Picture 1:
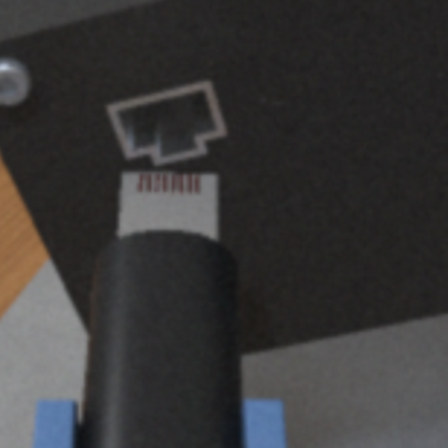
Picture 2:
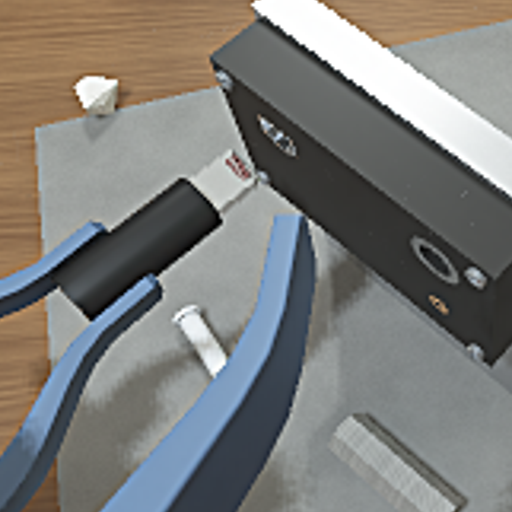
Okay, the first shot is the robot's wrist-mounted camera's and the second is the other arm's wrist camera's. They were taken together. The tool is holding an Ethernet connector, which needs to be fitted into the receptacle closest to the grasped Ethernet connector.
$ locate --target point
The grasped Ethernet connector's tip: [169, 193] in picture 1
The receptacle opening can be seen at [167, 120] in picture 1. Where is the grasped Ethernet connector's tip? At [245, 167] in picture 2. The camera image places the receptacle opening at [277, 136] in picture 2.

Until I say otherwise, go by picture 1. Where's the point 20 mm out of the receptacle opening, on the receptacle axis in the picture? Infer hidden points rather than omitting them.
[169, 220]

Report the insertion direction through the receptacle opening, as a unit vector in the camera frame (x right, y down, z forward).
[-0.03, -0.73, 0.68]

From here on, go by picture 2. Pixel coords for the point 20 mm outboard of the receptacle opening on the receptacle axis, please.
[224, 181]

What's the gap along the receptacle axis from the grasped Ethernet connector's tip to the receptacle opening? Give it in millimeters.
13 mm

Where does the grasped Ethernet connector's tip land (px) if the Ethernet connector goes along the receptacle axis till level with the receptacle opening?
[278, 139]

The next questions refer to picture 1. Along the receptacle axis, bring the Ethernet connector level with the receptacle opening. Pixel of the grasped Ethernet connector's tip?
[168, 131]

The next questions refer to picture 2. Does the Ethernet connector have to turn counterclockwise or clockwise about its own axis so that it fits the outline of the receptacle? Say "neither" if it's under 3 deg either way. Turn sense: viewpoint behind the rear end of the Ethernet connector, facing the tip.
Counterclockwise

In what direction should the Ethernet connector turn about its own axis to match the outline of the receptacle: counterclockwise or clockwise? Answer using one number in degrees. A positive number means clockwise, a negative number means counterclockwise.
-16.3

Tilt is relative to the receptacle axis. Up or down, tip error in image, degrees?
Down 2.3°

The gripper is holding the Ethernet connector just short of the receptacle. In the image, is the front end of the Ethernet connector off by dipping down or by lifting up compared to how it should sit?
down

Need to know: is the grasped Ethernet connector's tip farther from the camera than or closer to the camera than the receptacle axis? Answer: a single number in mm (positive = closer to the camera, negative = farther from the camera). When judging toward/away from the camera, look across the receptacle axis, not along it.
-2
